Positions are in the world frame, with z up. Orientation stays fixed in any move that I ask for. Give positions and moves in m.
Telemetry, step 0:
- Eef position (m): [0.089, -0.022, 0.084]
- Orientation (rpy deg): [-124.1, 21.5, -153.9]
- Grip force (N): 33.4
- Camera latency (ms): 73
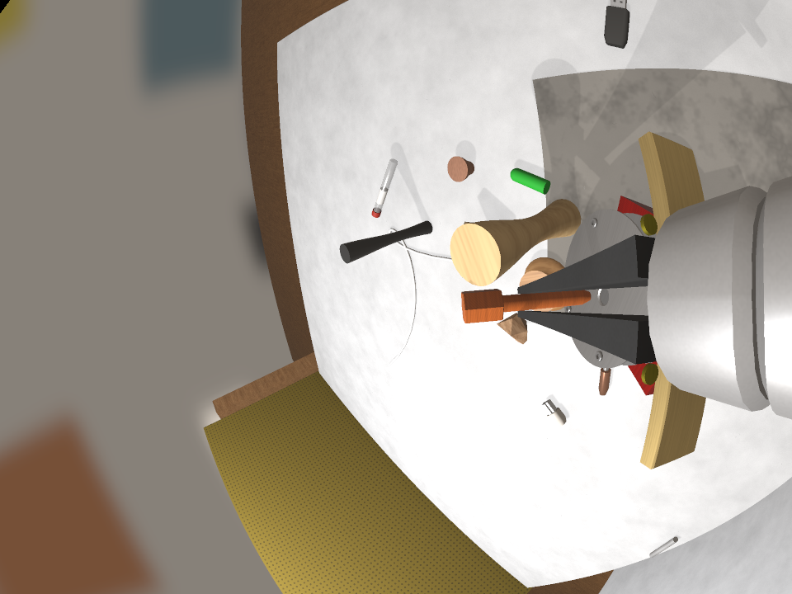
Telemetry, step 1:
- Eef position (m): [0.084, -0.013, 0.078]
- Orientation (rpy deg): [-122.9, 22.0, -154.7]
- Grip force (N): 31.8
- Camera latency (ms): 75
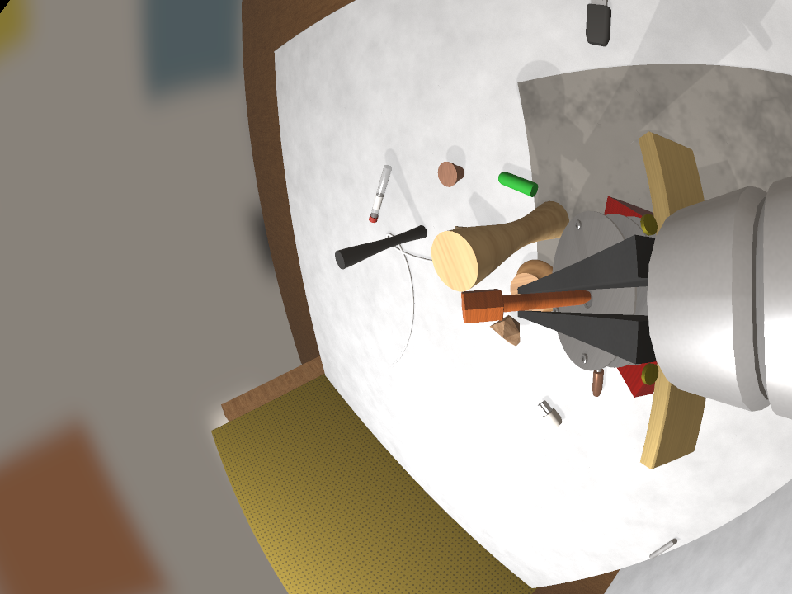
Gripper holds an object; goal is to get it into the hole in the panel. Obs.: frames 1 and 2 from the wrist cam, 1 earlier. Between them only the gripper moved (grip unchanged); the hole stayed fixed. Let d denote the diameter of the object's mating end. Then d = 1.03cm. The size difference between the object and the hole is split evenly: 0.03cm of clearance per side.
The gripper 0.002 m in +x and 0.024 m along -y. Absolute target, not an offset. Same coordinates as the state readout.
[0.086, -0.037, 0.078]
